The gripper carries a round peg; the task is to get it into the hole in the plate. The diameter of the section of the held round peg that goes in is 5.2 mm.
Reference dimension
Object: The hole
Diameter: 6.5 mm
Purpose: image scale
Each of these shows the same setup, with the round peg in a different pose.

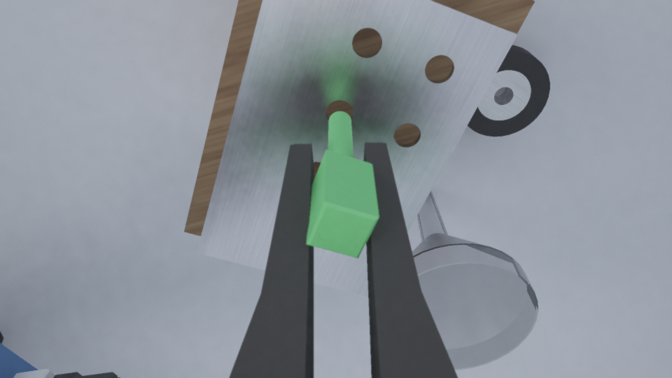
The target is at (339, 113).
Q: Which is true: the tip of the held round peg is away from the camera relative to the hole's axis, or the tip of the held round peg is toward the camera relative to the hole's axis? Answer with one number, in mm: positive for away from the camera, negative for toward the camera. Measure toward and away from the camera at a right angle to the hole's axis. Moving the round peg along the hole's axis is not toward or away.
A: 0.5
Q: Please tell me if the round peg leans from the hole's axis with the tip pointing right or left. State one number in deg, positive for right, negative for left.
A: 0.2
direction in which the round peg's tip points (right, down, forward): [0.00, -0.55, 0.84]
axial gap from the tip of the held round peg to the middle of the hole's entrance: 3.2 mm

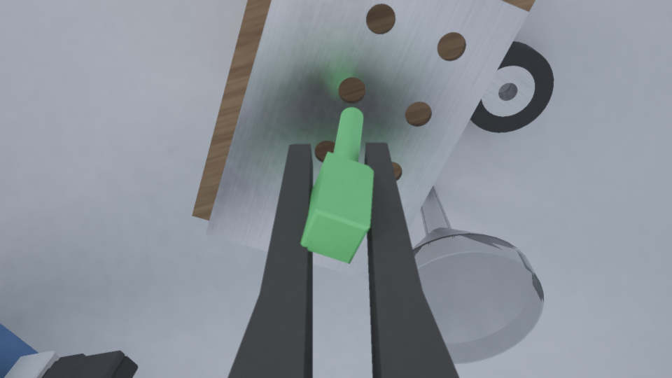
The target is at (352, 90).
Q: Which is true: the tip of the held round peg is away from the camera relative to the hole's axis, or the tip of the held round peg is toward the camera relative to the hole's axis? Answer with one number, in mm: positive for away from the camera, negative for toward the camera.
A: 3.6
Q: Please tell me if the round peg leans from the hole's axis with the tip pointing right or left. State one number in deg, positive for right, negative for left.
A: 6.5
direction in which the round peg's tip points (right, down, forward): [0.10, -0.59, 0.80]
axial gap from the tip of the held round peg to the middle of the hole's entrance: 7.0 mm

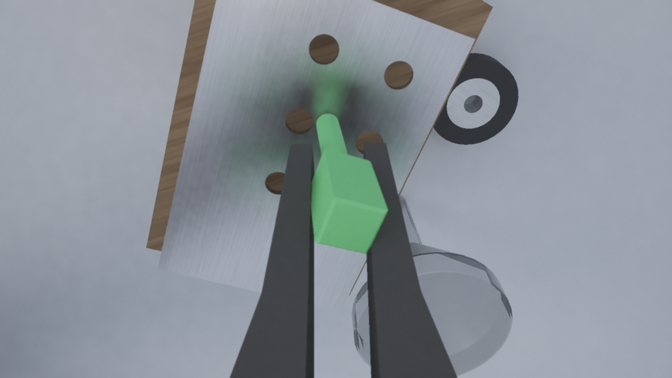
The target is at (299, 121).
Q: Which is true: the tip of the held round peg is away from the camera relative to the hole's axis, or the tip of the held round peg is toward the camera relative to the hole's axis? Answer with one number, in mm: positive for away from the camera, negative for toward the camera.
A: 0.4
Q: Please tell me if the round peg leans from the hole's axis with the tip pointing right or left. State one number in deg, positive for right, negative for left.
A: -3.5
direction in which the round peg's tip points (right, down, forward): [-0.11, -0.52, 0.85]
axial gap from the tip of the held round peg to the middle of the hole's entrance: 0.3 mm

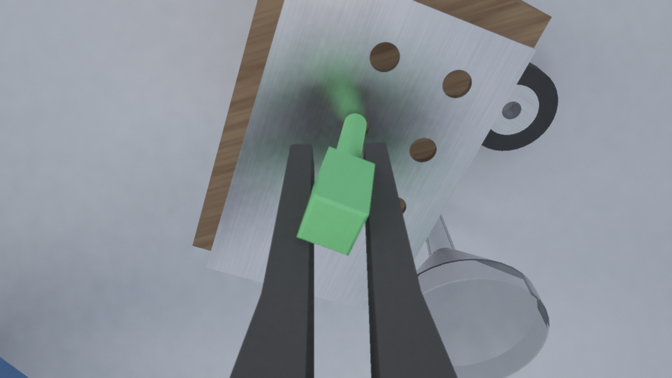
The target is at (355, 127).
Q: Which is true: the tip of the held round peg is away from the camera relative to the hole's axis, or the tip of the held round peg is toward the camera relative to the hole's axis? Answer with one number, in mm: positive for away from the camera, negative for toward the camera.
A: -1.2
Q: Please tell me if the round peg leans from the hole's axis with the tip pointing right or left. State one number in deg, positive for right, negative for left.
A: 7.4
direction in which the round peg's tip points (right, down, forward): [0.13, -0.51, 0.85]
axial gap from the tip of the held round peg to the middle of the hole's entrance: 0.4 mm

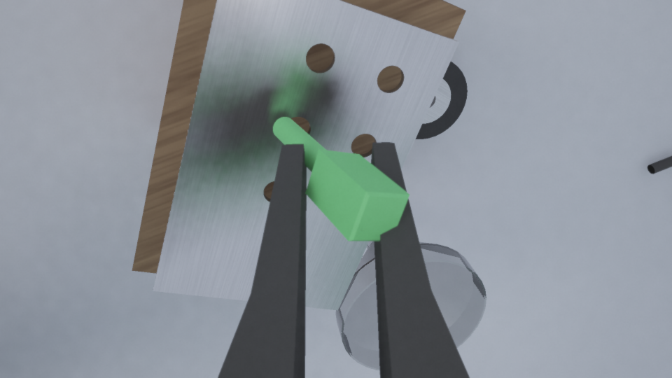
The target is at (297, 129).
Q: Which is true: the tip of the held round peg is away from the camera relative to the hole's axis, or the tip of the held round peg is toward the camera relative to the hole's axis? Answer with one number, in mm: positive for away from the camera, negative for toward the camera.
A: -2.7
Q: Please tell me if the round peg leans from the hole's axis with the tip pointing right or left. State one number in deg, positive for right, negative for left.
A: -15.2
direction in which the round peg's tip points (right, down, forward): [-0.47, -0.46, 0.76]
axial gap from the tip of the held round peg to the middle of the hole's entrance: 1.9 mm
